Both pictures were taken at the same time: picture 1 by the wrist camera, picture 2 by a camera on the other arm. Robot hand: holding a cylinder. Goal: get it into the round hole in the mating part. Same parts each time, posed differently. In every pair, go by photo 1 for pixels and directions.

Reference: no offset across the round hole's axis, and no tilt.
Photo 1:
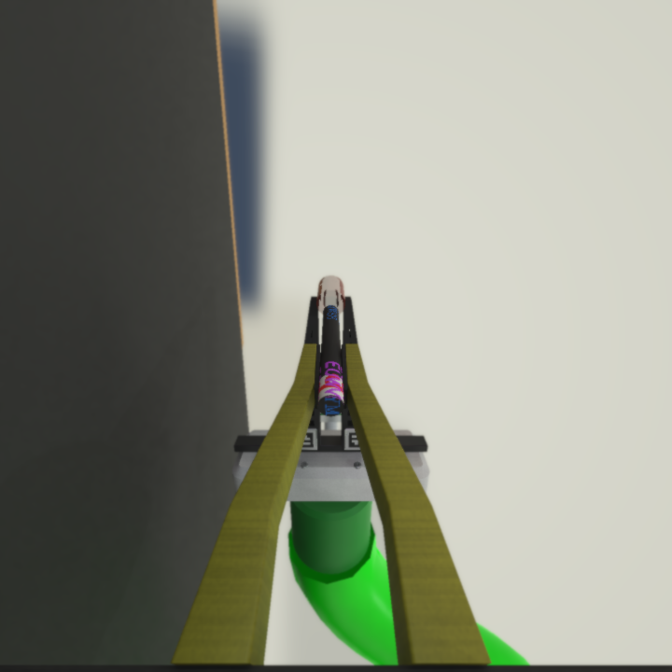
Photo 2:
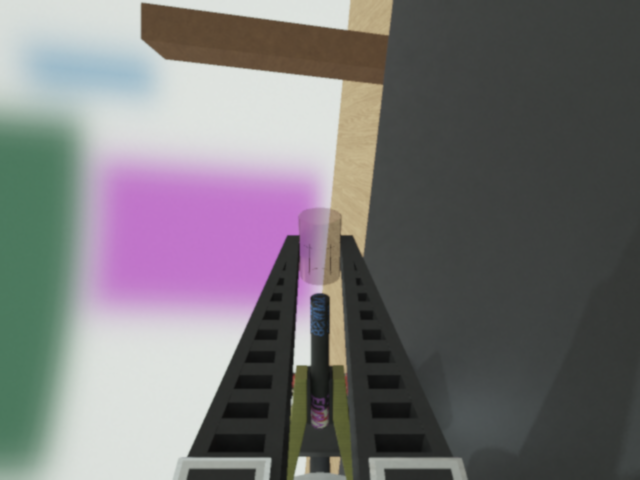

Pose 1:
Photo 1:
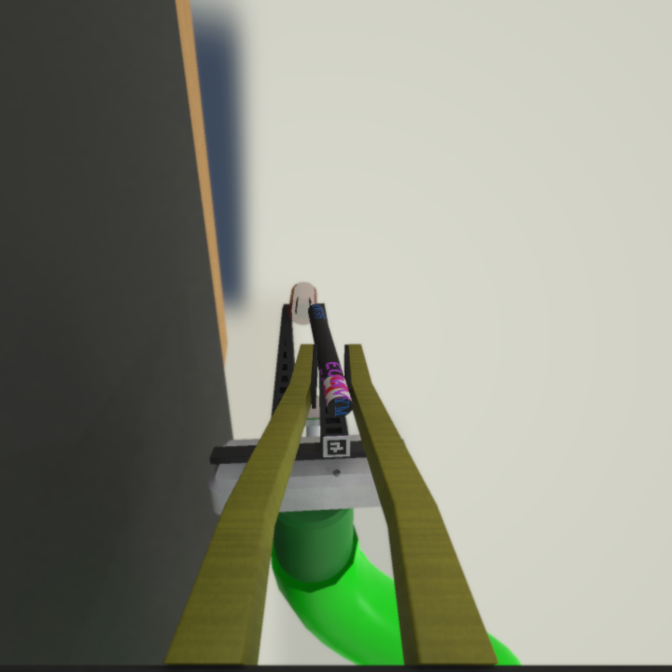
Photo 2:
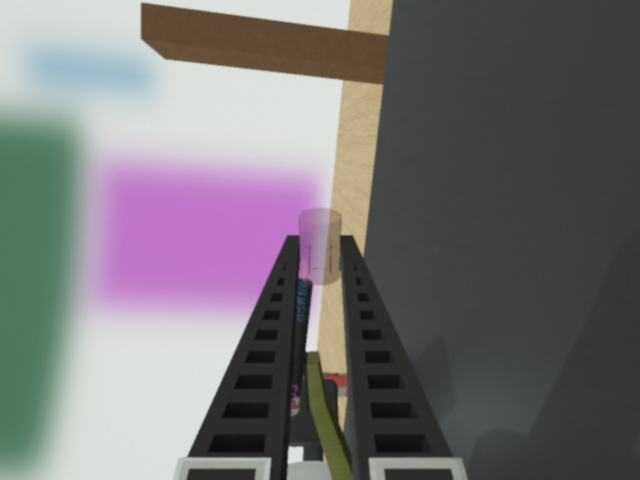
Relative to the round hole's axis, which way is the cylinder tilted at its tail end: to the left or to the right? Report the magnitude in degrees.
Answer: 6° right
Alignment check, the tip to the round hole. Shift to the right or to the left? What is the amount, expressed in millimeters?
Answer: 6 mm left
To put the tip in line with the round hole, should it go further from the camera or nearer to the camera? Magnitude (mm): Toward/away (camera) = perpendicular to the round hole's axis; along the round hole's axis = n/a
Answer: 3 mm further
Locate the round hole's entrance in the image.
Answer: (302, 312)

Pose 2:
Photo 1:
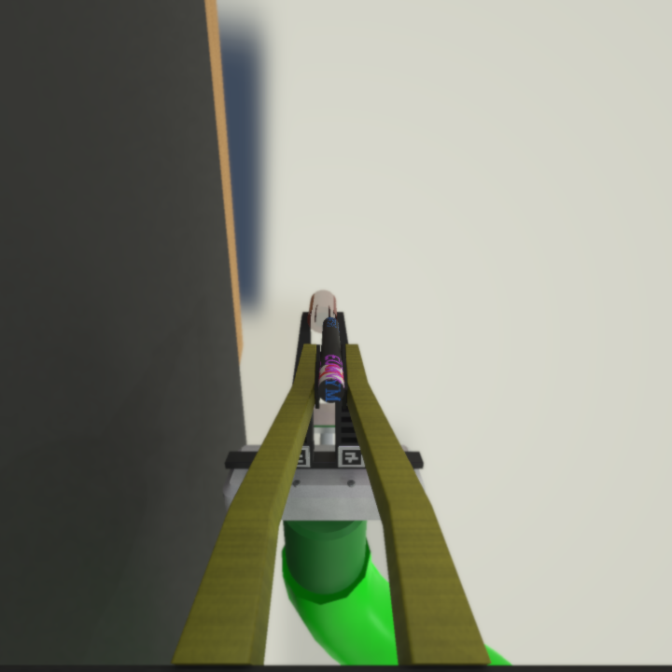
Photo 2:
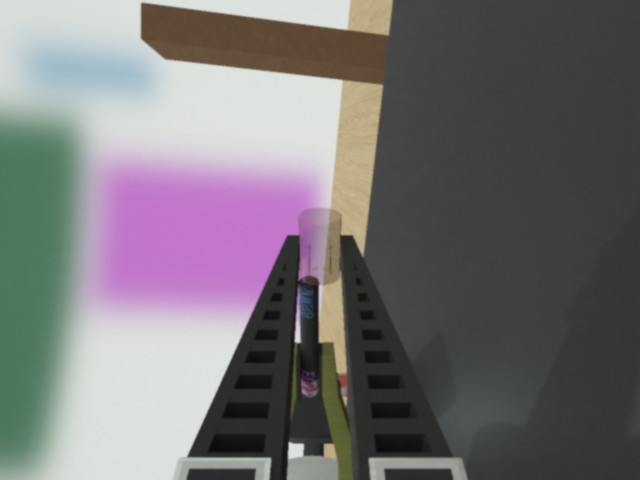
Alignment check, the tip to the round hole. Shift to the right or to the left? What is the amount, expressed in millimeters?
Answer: 4 mm left
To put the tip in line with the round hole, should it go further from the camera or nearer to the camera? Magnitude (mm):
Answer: 1 mm nearer
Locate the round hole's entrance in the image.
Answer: (322, 320)

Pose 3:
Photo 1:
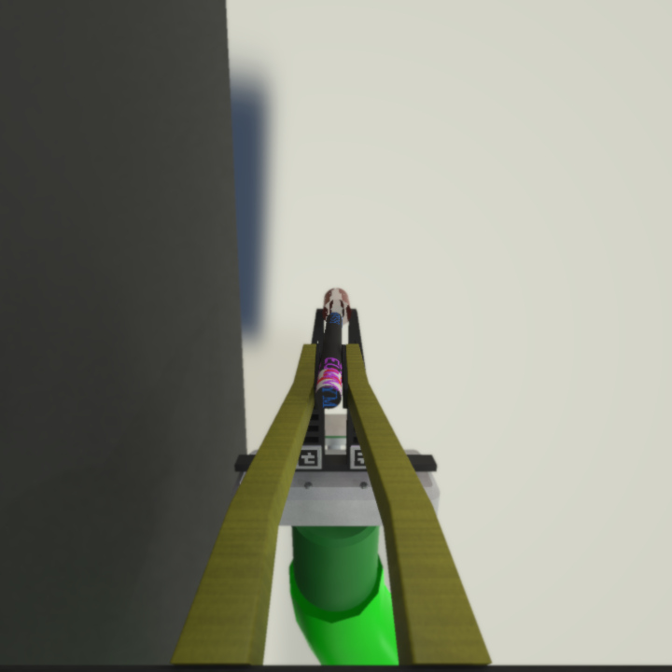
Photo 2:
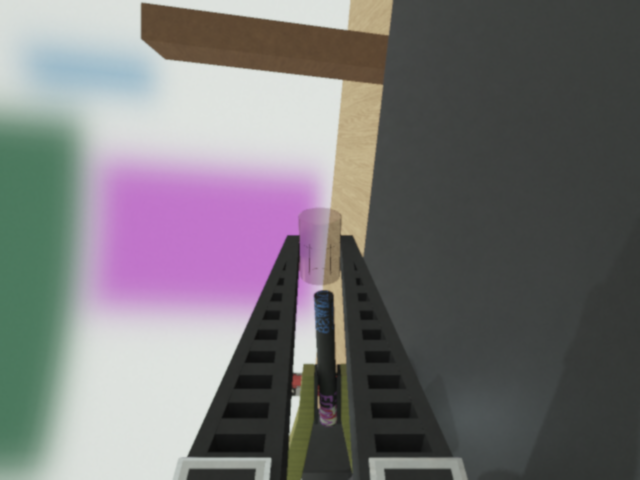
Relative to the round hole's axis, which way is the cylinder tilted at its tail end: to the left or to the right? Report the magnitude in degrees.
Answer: 2° left
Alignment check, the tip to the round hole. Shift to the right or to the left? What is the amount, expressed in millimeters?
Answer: 1 mm right
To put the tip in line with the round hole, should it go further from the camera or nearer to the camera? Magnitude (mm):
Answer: 0 mm
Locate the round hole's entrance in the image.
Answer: (337, 313)

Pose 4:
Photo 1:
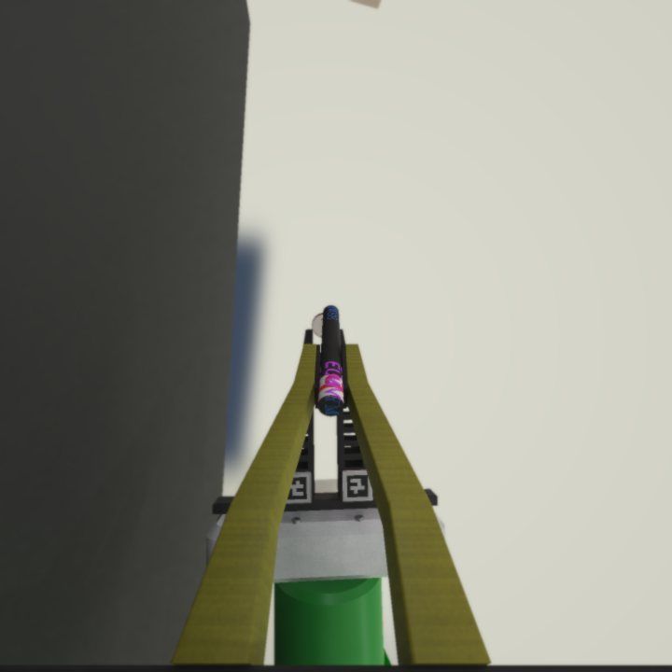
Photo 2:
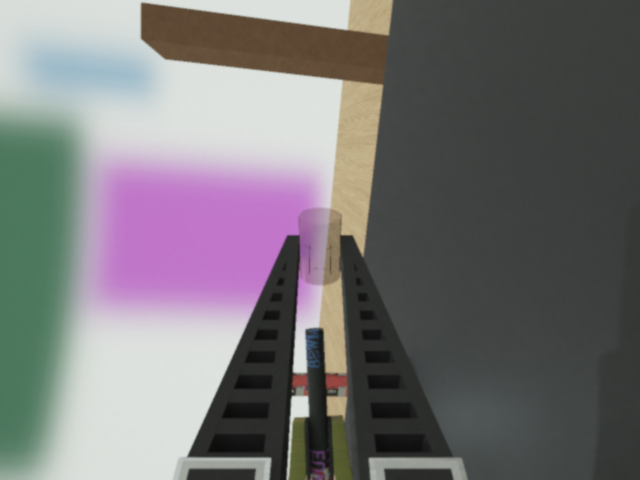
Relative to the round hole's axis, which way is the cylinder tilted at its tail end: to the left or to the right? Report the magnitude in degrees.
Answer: 2° left
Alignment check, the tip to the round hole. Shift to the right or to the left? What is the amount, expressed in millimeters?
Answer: 2 mm left
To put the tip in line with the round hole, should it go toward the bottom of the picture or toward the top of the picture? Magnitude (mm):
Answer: 6 mm down
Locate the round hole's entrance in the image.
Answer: (324, 325)

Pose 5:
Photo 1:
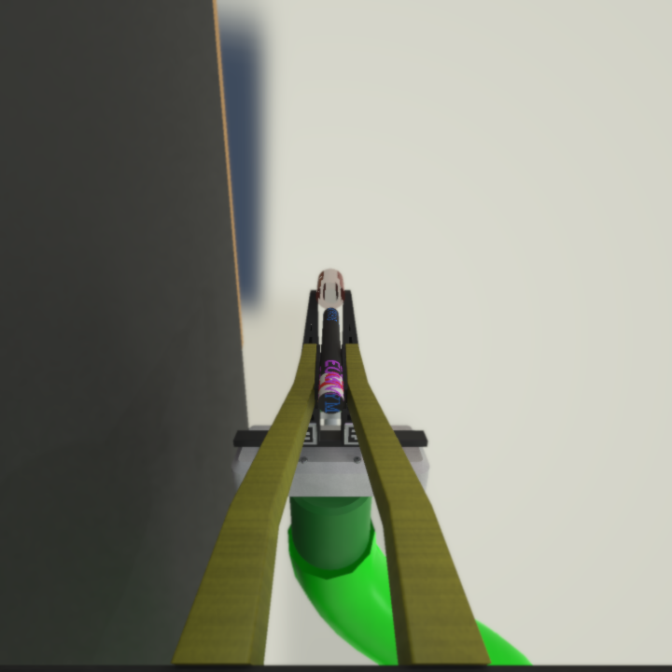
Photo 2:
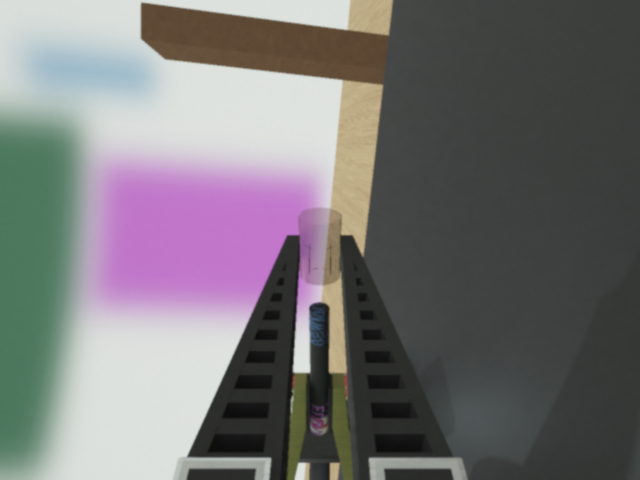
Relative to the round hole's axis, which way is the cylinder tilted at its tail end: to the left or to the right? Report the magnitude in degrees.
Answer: 0°
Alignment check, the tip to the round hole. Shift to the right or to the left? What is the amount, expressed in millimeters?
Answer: 0 mm
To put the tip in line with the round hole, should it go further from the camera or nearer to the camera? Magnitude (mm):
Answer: 5 mm nearer
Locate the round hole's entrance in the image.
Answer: (330, 296)
